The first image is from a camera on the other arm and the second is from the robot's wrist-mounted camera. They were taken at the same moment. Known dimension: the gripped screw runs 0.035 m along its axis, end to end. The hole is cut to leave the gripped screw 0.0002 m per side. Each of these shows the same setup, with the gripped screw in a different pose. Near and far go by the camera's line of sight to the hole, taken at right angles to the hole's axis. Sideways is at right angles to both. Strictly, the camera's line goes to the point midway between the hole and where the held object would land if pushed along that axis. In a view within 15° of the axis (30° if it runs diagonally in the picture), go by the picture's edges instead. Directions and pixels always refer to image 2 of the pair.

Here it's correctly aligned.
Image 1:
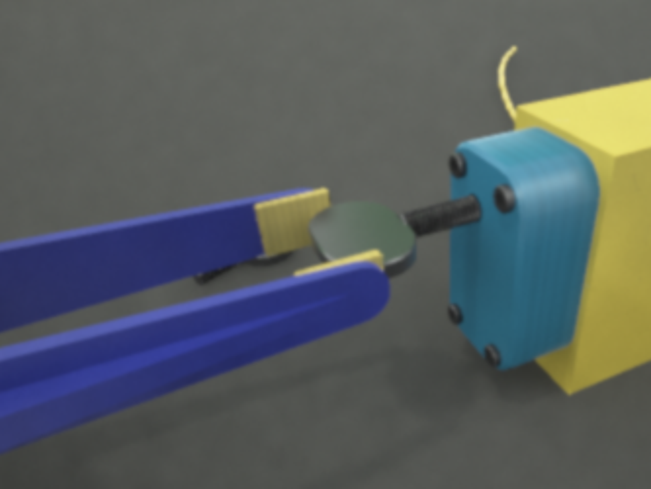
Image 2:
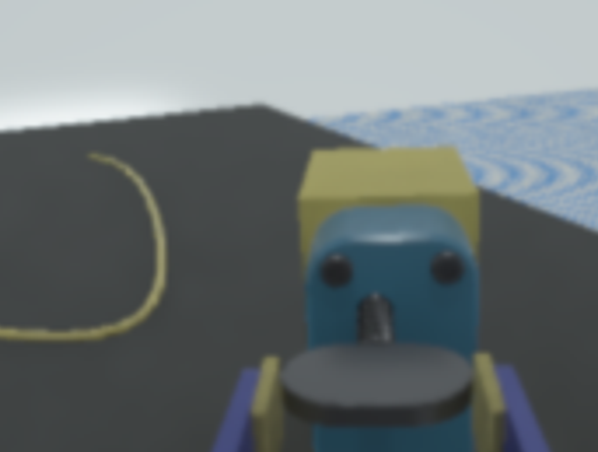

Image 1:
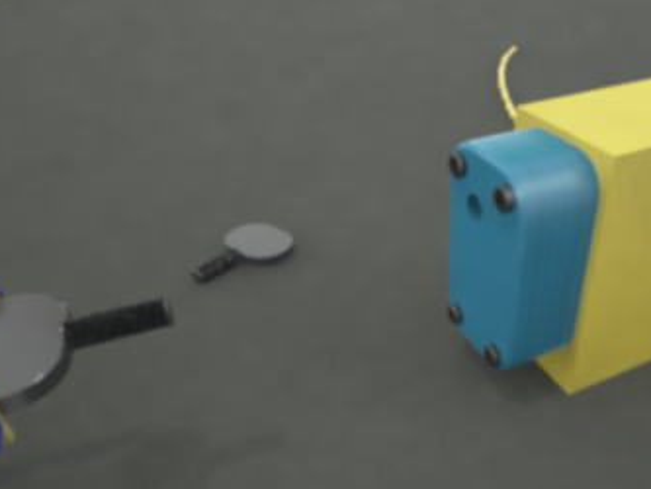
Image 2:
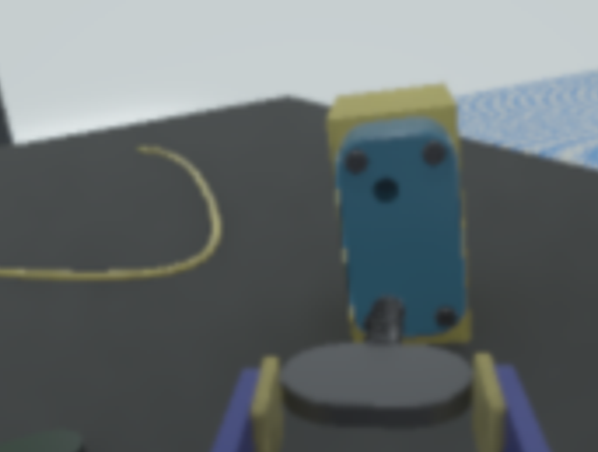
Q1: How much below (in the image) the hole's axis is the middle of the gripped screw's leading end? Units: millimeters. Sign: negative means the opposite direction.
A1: 5

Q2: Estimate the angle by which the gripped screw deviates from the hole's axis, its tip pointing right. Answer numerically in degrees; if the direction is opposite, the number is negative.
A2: 4

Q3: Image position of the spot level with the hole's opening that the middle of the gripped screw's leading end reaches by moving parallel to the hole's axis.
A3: (386, 210)

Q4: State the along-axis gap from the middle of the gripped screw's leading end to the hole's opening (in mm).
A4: 64 mm

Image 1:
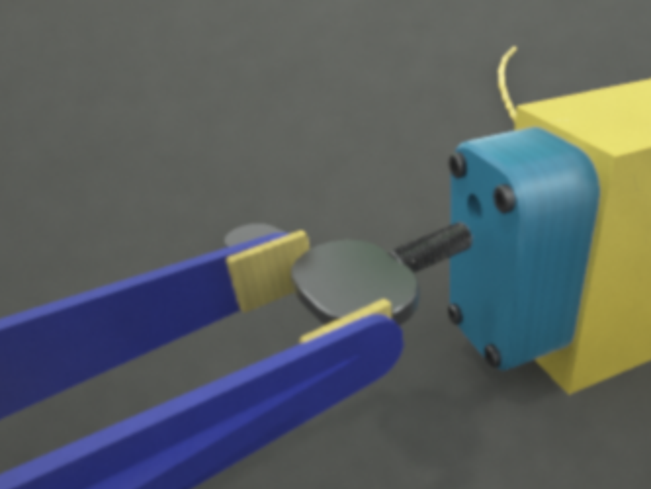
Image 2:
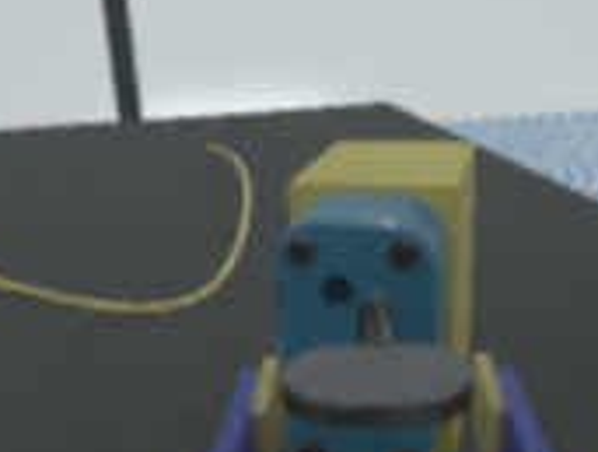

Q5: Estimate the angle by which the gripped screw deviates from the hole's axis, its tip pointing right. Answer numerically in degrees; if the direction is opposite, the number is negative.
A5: -10

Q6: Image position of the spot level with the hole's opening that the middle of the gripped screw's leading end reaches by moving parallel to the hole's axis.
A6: (382, 296)

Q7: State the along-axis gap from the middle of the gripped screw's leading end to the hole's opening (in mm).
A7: 7 mm
